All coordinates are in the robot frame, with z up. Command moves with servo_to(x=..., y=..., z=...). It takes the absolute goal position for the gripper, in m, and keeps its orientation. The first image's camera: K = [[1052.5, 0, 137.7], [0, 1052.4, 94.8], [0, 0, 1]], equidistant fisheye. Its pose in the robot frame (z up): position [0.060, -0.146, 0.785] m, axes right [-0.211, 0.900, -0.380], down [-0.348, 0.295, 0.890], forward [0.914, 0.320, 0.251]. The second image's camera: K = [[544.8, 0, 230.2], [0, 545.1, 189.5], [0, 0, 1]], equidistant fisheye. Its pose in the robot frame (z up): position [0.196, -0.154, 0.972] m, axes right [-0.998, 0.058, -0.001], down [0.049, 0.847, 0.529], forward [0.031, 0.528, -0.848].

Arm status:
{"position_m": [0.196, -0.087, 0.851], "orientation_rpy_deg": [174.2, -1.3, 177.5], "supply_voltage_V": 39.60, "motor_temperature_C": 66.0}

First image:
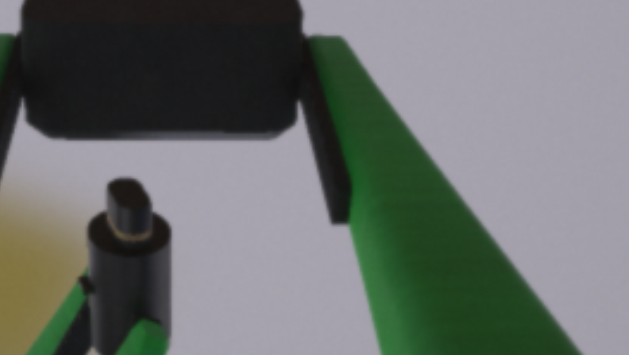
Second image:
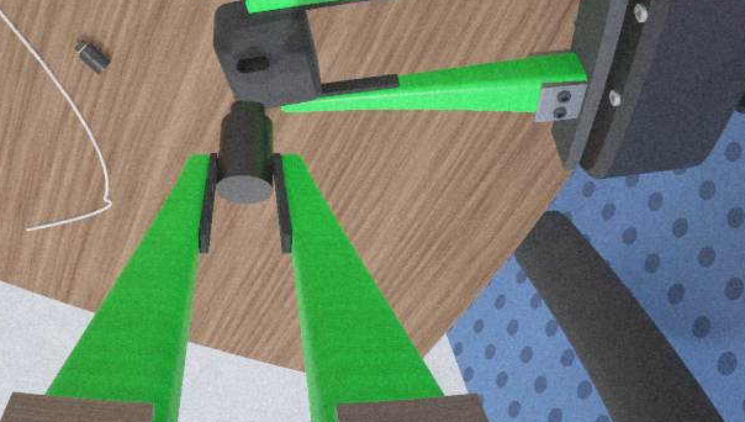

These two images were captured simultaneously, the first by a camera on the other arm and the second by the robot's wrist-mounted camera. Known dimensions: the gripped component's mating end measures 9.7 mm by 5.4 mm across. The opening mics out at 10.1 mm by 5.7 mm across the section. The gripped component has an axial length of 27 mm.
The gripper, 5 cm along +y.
servo_to(x=0.196, y=-0.037, z=0.851)
